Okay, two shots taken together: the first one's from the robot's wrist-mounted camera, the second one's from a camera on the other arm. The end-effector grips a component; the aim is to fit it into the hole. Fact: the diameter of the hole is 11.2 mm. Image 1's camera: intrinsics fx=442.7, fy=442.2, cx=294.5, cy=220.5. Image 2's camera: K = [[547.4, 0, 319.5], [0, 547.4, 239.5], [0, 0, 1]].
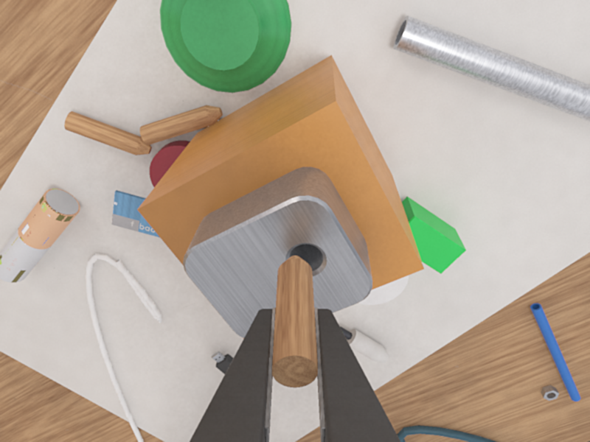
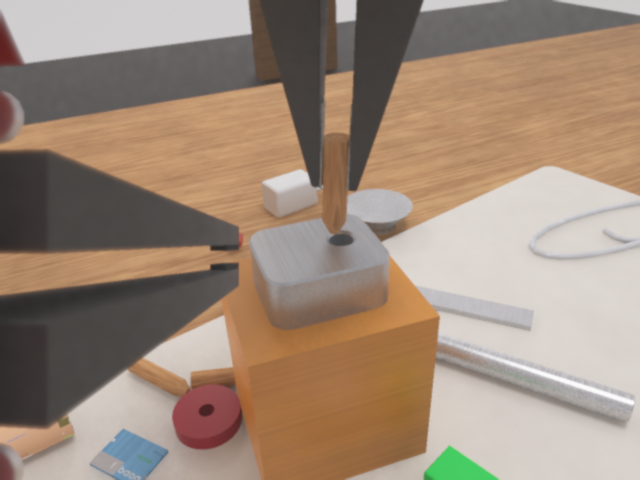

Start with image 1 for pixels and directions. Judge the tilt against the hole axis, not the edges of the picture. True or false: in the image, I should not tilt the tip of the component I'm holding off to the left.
True

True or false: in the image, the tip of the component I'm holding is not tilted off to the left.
False

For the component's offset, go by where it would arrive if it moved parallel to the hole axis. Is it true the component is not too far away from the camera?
Yes

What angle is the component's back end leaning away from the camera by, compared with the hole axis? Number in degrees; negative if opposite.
0.1

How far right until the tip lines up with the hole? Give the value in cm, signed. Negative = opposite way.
0.4

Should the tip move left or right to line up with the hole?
right
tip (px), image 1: (294,261)
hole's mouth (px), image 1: (306,260)
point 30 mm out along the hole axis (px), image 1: (302,324)
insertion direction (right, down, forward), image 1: [0.06, -0.49, 0.87]
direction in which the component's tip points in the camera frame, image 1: [0.00, -0.49, 0.87]
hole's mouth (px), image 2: (341,237)
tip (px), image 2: (333,231)
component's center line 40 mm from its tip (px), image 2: (336,148)
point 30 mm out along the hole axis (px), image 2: (340,177)
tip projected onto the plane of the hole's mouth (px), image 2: (333,236)
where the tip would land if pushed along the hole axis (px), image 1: (295,257)

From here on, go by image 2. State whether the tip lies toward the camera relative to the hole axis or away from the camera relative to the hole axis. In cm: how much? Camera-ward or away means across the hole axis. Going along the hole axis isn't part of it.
away, 0.2 cm

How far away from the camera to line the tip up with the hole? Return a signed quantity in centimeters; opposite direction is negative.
-0.2
